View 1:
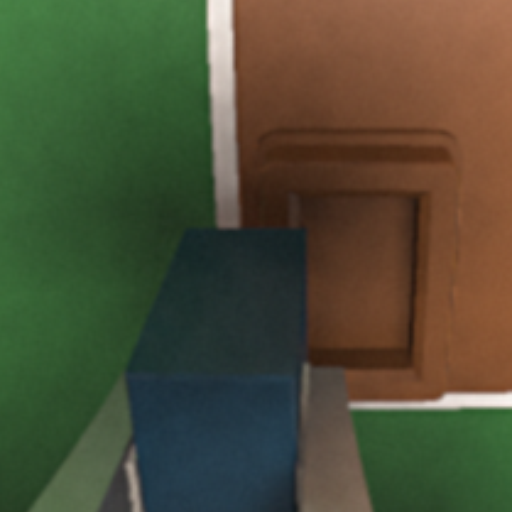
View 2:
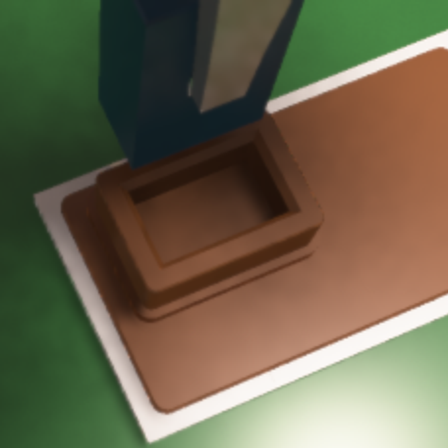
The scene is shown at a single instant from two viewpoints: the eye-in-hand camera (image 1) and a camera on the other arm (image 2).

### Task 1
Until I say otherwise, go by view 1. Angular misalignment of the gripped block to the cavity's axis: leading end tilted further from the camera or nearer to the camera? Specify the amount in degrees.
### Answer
0 degrees
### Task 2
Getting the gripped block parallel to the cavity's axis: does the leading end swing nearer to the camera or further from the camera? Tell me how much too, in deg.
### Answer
0 degrees
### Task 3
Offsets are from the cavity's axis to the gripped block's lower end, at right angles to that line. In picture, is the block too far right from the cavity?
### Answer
No
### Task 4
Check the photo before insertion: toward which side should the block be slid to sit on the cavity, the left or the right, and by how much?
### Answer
The right, 17.0 mm
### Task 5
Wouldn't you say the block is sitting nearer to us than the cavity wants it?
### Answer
No
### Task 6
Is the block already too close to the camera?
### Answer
No
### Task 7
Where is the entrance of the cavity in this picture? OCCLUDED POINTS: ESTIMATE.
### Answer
(359, 291)
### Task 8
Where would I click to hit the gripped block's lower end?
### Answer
(249, 318)
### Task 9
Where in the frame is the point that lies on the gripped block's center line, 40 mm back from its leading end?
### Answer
(219, 481)
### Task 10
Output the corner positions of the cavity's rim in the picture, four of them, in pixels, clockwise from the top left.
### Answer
(299, 200), (421, 200), (412, 374), (302, 374)
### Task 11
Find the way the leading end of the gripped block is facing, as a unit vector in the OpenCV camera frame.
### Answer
[0.00, -0.44, 0.90]
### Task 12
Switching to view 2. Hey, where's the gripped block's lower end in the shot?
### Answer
(179, 111)
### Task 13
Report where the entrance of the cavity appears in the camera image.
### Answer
(210, 197)
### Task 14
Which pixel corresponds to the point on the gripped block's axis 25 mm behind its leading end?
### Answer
(195, 24)
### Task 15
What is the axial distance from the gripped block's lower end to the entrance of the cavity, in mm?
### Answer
8.4 mm
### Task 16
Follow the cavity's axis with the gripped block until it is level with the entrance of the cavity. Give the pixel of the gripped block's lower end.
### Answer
(175, 134)
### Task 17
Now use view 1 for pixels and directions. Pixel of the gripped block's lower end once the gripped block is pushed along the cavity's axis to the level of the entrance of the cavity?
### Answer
(254, 294)
